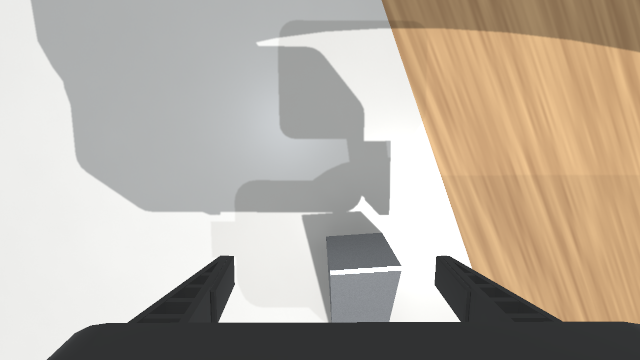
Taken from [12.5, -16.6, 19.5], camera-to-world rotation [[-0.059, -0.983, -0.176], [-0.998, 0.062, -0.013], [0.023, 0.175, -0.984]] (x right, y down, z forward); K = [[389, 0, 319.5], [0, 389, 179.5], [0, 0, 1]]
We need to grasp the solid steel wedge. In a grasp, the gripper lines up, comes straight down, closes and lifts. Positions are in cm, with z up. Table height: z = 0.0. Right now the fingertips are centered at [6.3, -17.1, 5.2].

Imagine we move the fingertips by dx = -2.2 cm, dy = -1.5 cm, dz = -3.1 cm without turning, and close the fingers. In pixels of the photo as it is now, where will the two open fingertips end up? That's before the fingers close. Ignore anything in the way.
[282, 284] and [445, 284]

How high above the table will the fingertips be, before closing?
2.1 cm

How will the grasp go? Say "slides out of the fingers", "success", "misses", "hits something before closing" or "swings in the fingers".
success

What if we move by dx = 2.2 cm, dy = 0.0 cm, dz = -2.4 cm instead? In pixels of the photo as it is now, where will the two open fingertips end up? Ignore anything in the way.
[240, 201] and [417, 201]

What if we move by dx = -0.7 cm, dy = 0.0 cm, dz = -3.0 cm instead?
[248, 258] and [415, 258]
